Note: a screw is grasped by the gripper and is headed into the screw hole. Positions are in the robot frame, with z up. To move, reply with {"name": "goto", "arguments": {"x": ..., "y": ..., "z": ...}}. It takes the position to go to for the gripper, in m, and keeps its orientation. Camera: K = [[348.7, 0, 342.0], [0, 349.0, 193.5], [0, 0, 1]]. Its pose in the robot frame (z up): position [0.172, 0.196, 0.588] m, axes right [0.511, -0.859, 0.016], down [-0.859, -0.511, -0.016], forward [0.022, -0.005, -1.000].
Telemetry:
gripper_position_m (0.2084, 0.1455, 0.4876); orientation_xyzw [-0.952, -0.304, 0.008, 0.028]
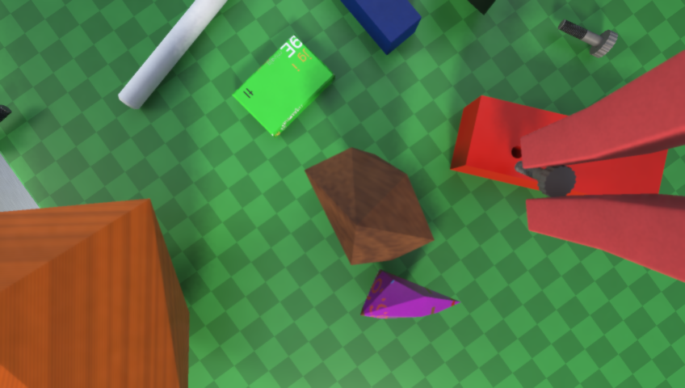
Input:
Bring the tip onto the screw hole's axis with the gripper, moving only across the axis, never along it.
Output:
{"name": "goto", "arguments": {"x": 0.2135, "y": 0.1472, "z": 0.4876}}

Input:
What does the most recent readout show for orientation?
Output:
[-0.952, -0.304, 0.008, 0.028]
